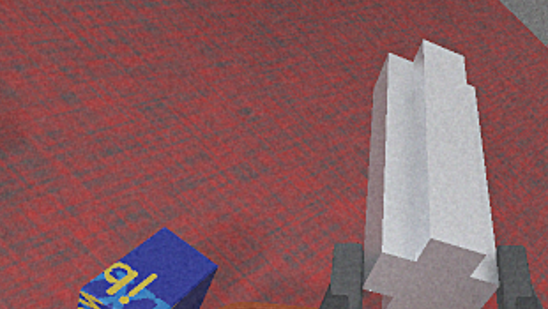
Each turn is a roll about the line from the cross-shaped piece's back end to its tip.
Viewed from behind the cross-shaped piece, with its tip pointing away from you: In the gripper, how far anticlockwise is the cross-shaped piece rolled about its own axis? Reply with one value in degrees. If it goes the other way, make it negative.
-22
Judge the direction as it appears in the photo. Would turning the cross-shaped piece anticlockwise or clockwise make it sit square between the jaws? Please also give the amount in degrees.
anticlockwise, 22 degrees
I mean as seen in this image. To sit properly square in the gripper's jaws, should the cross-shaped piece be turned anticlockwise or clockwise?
anticlockwise
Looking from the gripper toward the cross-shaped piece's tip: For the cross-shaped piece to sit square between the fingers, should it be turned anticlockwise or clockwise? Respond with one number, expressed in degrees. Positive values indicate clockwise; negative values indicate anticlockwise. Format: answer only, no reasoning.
-22
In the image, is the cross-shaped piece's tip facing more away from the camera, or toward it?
away
